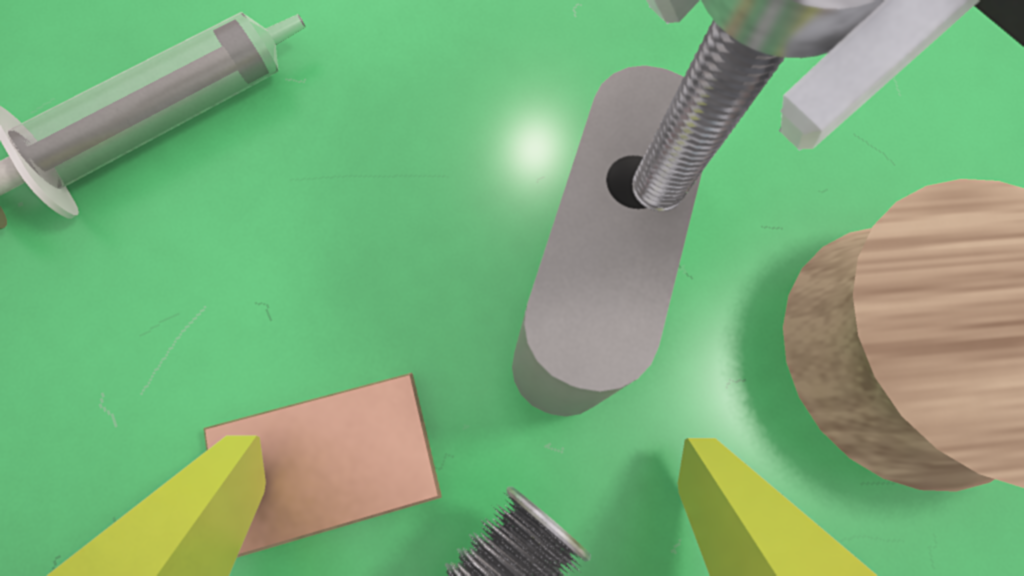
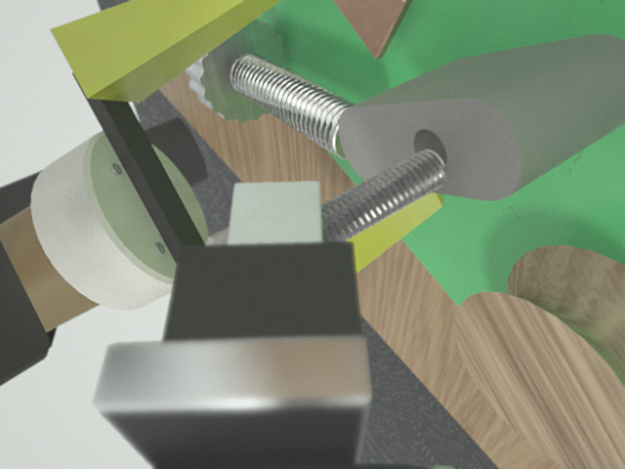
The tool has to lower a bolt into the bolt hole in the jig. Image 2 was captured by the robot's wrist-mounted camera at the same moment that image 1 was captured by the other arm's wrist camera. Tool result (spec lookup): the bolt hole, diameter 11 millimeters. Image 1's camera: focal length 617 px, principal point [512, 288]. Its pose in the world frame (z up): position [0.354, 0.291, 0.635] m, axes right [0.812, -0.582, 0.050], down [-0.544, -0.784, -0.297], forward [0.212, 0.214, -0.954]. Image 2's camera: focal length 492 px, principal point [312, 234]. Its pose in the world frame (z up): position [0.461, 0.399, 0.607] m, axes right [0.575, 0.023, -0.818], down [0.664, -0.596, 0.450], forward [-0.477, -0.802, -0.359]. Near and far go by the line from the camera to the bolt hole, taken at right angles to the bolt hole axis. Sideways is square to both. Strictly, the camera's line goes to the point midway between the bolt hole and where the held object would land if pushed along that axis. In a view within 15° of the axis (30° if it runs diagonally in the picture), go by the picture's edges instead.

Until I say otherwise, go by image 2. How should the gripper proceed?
Move the bolt 3.9 mm up in the image and 1.4 mm towards the camera. Then guide it straight in.
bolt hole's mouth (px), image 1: [635, 181]
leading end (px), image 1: [657, 187]
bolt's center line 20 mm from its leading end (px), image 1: [694, 128]
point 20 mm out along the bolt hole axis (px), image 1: [667, 121]
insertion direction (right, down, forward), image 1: [-0.05, 0.30, 0.95]
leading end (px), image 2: [433, 167]
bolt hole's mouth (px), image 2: [429, 151]
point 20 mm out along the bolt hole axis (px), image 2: [364, 185]
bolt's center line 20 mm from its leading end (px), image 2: [369, 202]
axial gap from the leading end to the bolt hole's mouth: 0.2 mm
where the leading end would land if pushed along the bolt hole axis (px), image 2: [434, 167]
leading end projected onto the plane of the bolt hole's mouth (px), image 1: [657, 188]
